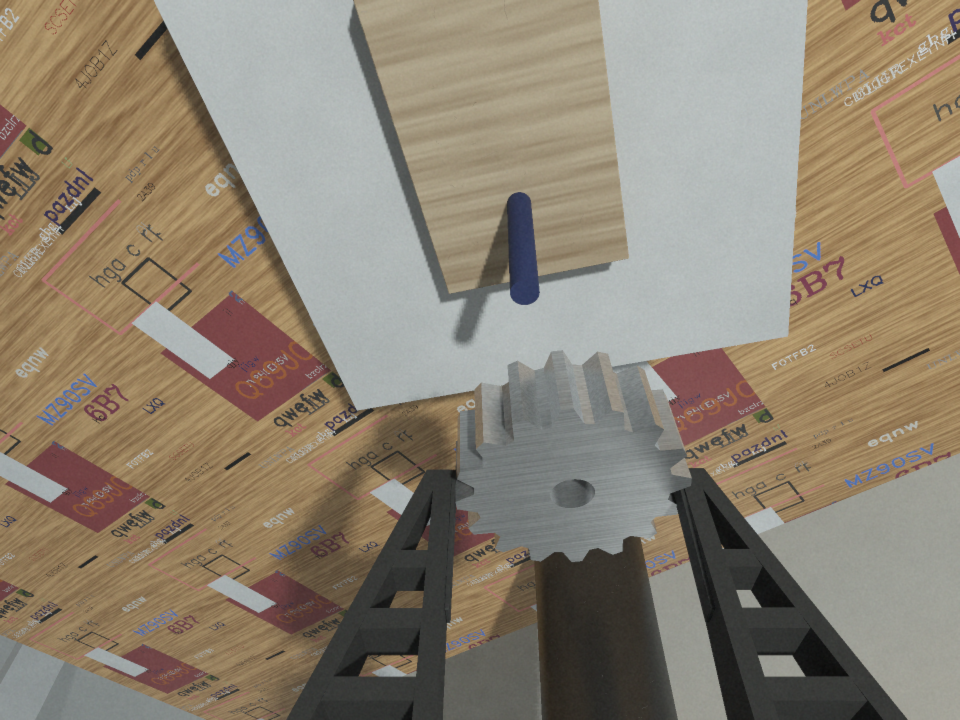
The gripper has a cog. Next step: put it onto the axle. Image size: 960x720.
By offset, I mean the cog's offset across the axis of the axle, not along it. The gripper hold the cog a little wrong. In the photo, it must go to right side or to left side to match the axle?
Left side
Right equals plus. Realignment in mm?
-5 mm
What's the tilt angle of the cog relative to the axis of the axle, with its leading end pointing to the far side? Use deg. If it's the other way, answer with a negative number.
0
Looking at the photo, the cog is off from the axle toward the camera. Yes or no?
No
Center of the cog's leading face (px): [562, 433]
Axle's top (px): [524, 292]
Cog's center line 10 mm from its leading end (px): [569, 473]
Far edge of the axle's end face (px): [526, 305]
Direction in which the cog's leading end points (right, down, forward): [-0.03, -0.63, 0.77]
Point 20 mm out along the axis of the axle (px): [528, 343]
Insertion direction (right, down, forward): [0.01, -0.63, 0.77]
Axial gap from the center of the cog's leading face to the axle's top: 46 mm
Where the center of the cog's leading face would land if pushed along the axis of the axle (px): [547, 299]
